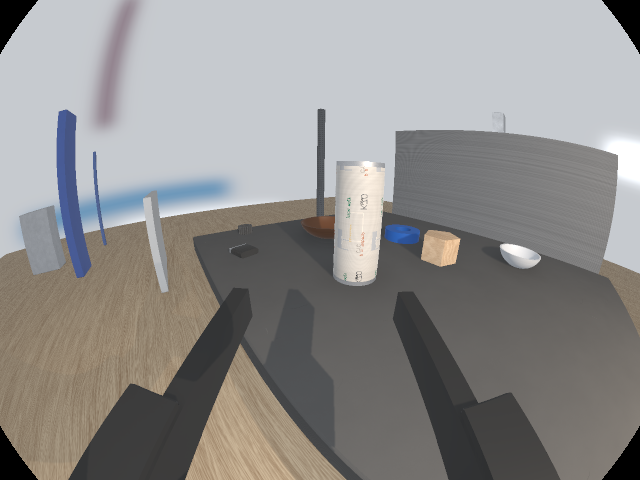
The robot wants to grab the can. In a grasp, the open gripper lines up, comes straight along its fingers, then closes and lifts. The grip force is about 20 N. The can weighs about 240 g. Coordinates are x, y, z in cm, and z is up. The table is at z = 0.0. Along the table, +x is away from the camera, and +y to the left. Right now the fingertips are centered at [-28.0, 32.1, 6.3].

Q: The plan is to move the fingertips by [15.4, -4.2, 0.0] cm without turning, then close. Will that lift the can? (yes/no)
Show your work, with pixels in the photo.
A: Open fingertips: [327, 225] and [389, 227]
Their height above the table: 6.3 cm
Way in: clear.
The fingers overlap it by 2.1 cm from their tips.
Width at the pads: 5.1 cm
Once gripped, the pads press on it about 10° from head-on.
Weight: about 240 g
Center of mass: [358, 222]
The pads can hold that.
Answer: yes
